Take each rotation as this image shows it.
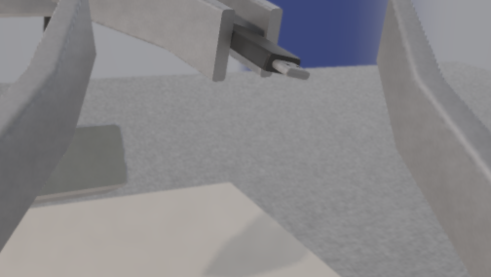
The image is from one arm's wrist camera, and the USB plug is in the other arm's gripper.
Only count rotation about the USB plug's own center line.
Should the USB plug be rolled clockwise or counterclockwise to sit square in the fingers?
counterclockwise
